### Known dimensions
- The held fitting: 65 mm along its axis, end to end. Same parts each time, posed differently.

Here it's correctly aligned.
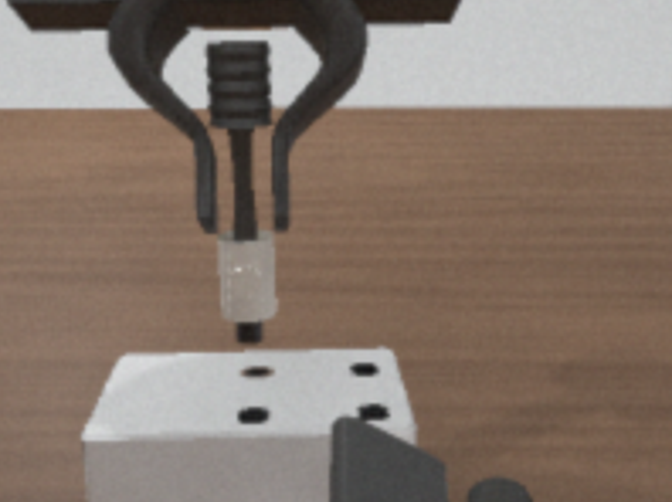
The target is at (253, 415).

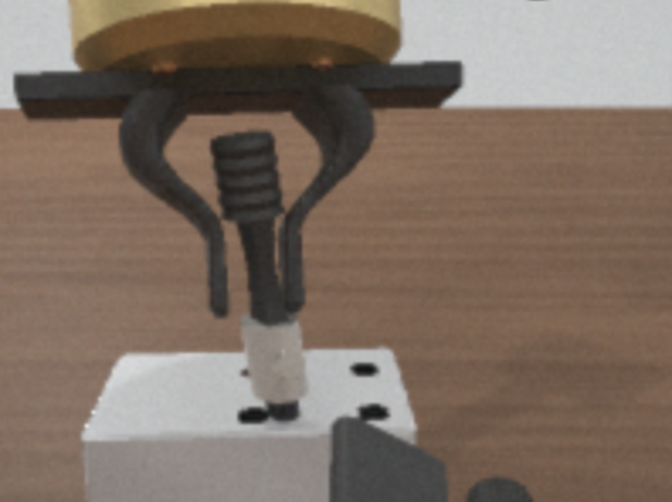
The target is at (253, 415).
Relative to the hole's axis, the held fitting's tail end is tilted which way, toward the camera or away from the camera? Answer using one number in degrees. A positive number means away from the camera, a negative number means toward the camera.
0
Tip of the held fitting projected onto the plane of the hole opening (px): (283, 417)

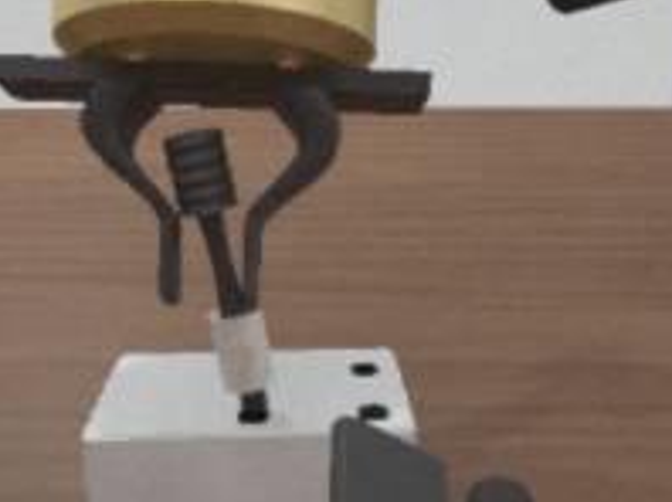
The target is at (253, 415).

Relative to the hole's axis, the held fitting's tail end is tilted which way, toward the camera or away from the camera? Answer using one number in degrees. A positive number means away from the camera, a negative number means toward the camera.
2
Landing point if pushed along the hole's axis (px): (255, 410)

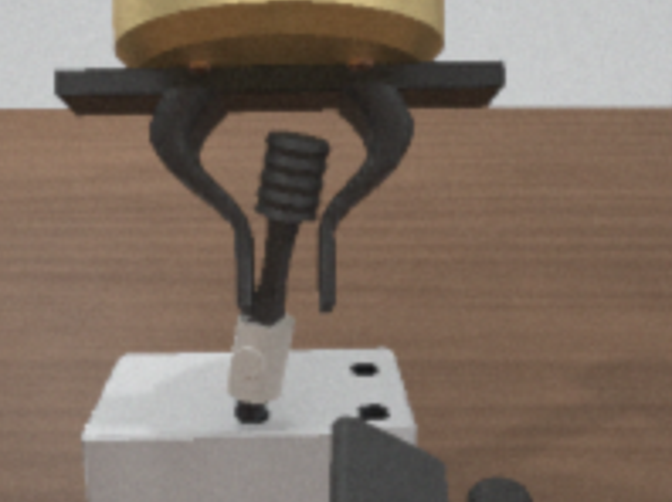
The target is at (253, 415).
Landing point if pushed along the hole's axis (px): (249, 419)

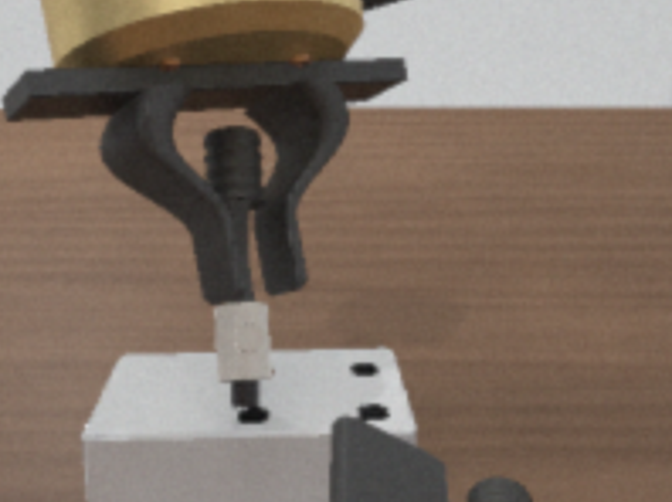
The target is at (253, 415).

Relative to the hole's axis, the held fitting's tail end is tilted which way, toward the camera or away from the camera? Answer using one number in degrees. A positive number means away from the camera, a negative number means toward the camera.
22
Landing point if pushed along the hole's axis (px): (246, 415)

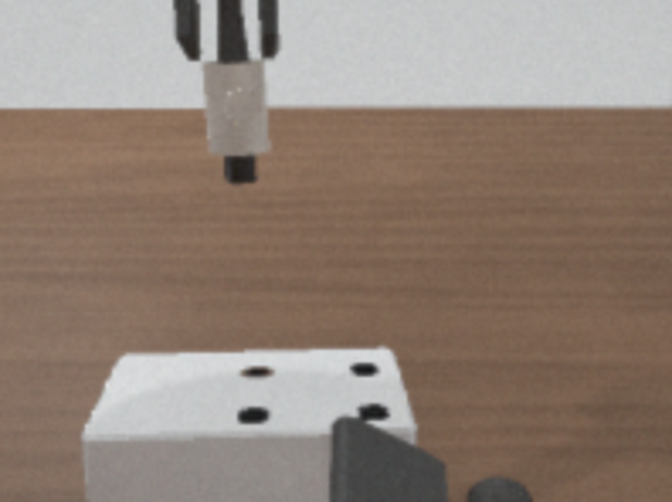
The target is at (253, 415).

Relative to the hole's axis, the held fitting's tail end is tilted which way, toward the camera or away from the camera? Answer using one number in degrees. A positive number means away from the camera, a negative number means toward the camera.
0
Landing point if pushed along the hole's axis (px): (252, 431)

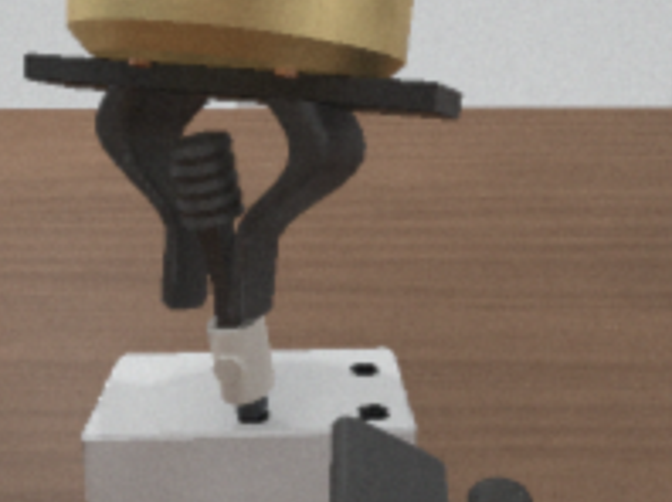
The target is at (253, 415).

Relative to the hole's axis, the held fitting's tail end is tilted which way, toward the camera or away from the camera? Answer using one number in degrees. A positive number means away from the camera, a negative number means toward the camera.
-5
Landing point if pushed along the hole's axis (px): (253, 415)

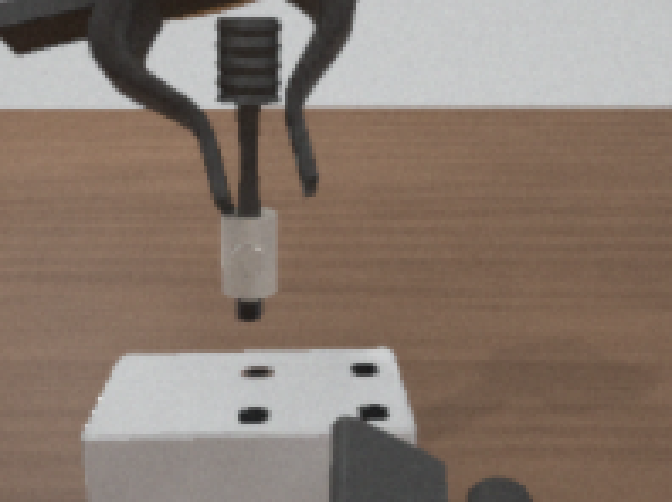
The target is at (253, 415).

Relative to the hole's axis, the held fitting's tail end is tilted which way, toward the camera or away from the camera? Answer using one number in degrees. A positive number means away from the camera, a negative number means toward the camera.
-1
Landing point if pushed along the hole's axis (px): (253, 412)
